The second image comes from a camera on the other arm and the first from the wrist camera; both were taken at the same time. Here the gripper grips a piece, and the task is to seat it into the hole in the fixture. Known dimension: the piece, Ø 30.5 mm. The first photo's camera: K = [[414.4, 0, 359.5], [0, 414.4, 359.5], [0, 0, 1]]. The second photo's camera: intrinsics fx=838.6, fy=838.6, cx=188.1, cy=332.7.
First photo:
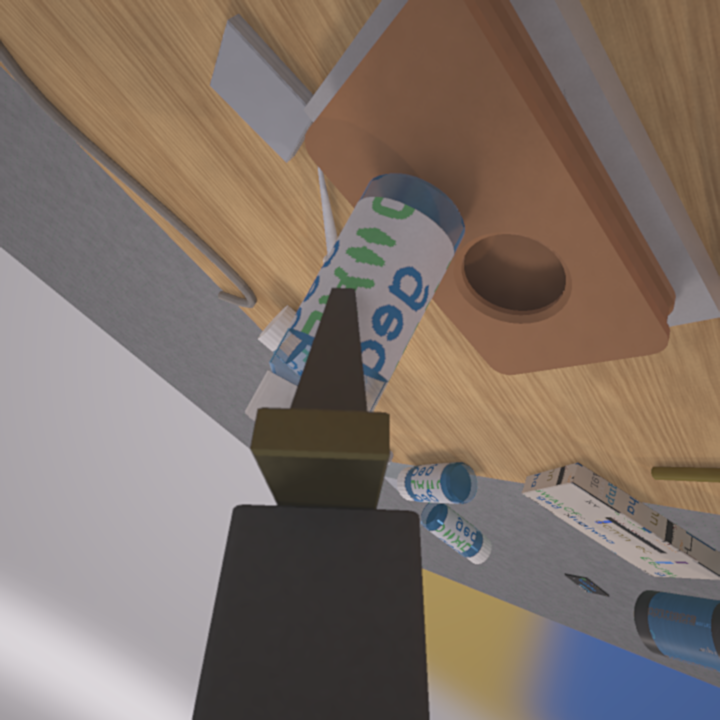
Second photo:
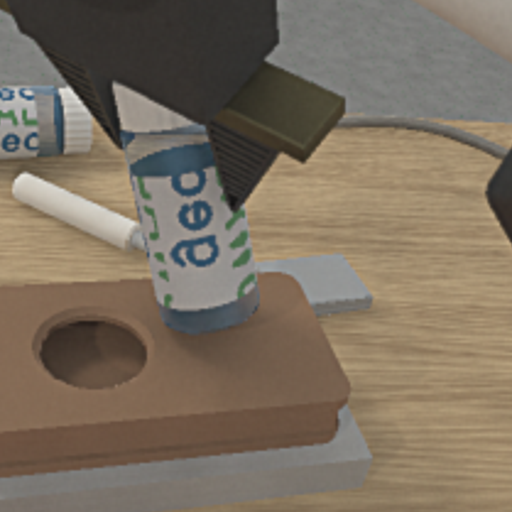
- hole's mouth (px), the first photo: [508, 282]
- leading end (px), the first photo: [418, 206]
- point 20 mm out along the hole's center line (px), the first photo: [487, 327]
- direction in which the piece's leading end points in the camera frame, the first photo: [0.46, -0.88, 0.12]
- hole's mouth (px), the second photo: [94, 345]
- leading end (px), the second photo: [211, 313]
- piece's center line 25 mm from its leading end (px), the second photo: [196, 237]
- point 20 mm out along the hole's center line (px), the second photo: [97, 292]
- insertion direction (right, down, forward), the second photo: [-0.11, 0.74, 0.66]
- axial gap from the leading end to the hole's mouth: 5.2 mm
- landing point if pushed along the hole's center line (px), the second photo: [209, 326]
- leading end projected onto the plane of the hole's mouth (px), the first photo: [425, 196]
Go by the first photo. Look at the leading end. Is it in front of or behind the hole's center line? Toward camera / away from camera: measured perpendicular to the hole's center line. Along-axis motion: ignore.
in front
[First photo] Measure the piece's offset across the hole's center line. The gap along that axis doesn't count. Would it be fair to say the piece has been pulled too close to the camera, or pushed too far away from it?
pulled
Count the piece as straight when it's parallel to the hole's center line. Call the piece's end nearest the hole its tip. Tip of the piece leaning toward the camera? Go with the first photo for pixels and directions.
Yes
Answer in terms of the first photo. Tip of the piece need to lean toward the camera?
No
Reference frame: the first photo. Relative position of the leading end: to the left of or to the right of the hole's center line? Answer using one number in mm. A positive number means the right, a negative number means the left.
-34.3
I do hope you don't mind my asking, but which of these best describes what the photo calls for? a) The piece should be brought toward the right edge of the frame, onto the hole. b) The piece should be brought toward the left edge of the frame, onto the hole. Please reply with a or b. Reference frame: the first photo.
a
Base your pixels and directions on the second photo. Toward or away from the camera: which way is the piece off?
Away from the camera
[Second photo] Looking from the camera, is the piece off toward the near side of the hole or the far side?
Far side
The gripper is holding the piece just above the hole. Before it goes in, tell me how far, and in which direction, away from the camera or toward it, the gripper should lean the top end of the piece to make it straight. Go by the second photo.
14.4 degrees, toward the camera
